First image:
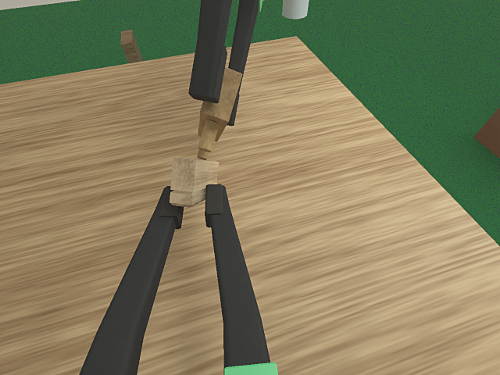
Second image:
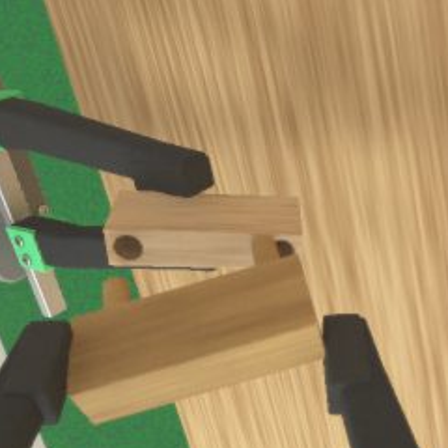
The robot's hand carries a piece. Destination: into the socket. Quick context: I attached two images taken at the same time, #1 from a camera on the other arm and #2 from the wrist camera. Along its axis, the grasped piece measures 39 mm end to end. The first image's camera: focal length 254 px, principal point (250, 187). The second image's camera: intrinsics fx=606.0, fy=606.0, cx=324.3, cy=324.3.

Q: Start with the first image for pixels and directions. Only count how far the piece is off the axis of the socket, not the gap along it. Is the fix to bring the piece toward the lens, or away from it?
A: Away from the lens, 4.7 mm.
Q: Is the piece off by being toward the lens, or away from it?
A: Toward the lens, 4.7 mm.
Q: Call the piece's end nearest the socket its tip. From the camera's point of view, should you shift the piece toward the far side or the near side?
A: The far side
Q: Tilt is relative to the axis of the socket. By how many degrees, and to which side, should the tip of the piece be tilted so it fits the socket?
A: 11° to the right
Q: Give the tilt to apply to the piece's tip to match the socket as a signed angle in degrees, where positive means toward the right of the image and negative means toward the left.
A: +11°
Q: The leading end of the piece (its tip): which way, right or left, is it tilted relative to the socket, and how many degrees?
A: Left, 11°
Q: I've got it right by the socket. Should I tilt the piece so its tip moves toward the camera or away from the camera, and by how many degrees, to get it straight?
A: Tip away from the camera, 6°
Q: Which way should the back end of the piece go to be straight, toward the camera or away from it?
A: Toward the camera, by 6°.
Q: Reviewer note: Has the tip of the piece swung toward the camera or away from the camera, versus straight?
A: The tip has swung 6° toward the camera.
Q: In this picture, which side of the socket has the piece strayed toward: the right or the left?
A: It has strayed toward the right.
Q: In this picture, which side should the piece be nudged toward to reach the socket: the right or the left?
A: It should be nudged toward the left.
